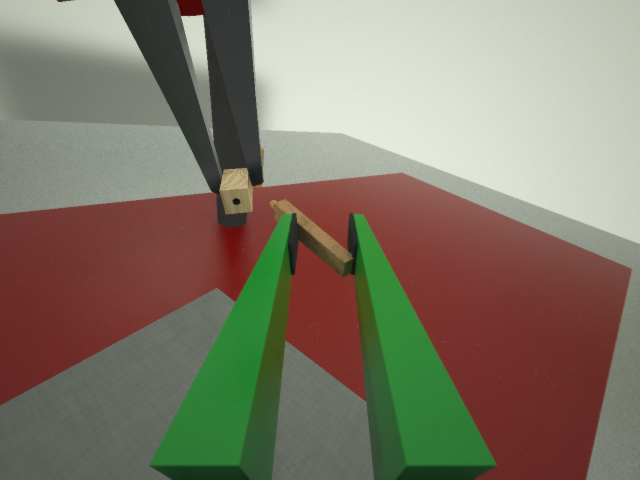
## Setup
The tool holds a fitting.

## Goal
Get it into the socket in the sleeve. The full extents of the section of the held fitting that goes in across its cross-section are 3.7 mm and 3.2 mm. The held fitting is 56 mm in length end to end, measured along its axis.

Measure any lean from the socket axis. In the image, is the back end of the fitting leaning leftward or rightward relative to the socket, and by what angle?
Rightward, 29°
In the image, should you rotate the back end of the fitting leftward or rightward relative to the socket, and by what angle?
Leftward, 29°
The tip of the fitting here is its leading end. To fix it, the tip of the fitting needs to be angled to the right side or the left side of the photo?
It needs to be angled to the right side.
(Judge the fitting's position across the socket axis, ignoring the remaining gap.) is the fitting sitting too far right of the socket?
yes
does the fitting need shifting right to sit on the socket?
no
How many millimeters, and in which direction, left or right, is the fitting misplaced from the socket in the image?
17.4 mm, right
